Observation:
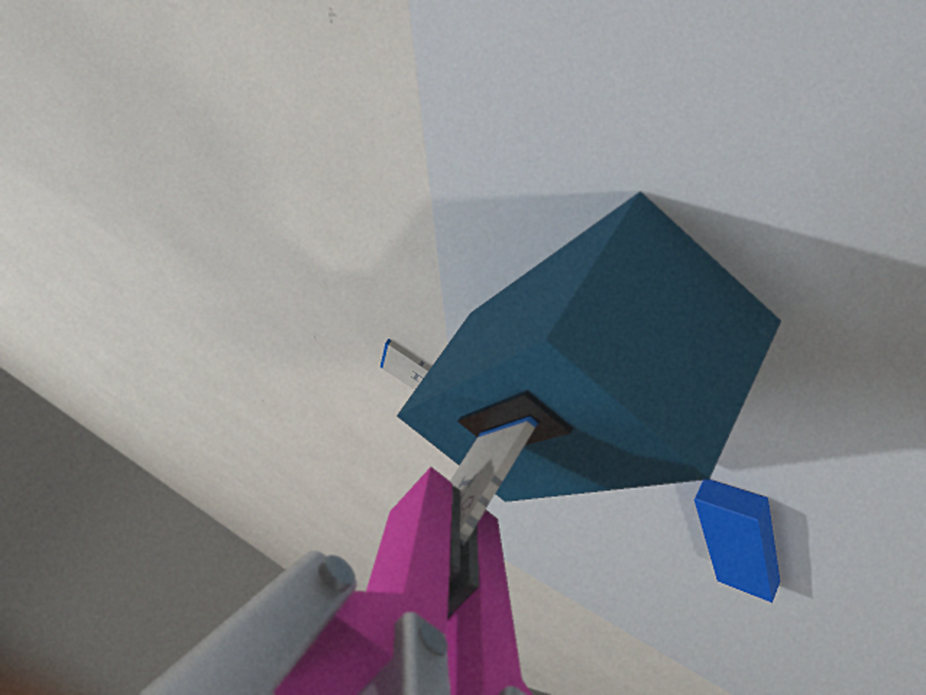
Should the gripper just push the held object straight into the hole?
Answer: Yes. It's lined up and straight, so push it straight in.

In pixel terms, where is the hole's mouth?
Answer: [508, 427]

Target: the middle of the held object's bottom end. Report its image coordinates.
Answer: [507, 427]

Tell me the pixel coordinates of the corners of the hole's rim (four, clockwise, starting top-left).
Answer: [480, 431], [531, 414], [541, 422], [489, 438]

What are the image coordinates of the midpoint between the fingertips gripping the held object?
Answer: [443, 516]

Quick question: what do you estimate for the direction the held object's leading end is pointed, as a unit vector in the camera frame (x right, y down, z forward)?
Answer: [0.52, -0.74, 0.43]

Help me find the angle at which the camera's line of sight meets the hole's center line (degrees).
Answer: 68°

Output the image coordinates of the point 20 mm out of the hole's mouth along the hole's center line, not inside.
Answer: [460, 504]

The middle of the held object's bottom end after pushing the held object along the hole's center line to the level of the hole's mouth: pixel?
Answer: [508, 426]
